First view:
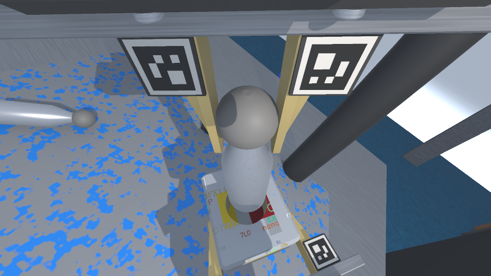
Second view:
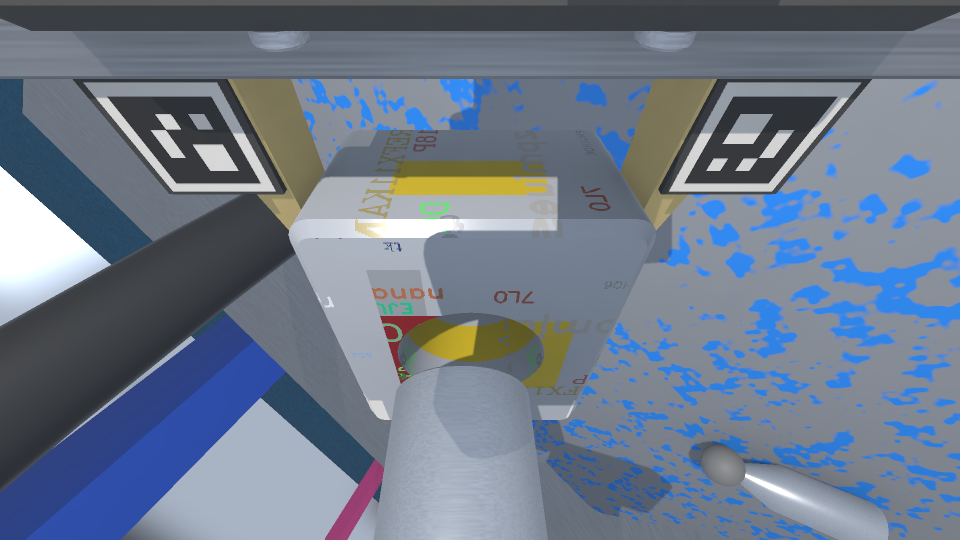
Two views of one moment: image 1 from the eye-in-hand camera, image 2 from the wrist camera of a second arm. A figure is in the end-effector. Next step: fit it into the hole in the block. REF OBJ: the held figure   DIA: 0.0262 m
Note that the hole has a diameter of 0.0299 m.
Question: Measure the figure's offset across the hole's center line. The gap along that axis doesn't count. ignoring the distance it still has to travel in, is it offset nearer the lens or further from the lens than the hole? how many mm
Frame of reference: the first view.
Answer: further from the lens, 4.3 mm
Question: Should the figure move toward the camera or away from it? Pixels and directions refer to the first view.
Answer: toward
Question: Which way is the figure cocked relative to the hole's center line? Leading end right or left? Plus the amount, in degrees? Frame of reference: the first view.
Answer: 1° right
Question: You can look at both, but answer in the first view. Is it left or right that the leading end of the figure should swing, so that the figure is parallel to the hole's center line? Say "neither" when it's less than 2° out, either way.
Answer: neither
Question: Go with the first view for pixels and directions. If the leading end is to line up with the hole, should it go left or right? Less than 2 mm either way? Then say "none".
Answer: none
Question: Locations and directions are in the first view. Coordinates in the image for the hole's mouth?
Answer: [246, 202]
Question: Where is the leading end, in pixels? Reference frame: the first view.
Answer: [246, 193]
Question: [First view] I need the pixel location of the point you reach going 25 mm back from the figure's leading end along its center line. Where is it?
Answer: [246, 177]
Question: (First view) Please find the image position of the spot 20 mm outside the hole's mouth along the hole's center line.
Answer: [246, 191]
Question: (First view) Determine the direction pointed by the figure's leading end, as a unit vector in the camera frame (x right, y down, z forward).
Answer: [0.02, 0.62, 0.79]
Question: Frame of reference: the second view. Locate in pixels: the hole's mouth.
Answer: [471, 358]
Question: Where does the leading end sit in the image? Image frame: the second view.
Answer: [462, 397]
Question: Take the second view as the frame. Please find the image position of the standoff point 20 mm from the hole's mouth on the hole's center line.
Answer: [470, 465]
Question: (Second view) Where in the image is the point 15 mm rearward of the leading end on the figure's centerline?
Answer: [461, 482]
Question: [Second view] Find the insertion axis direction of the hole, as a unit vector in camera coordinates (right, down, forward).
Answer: [0.00, -0.70, 0.71]
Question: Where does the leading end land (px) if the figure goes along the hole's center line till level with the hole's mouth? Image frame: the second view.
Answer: [462, 368]
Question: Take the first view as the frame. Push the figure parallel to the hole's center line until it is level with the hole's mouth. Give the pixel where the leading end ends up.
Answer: [246, 196]
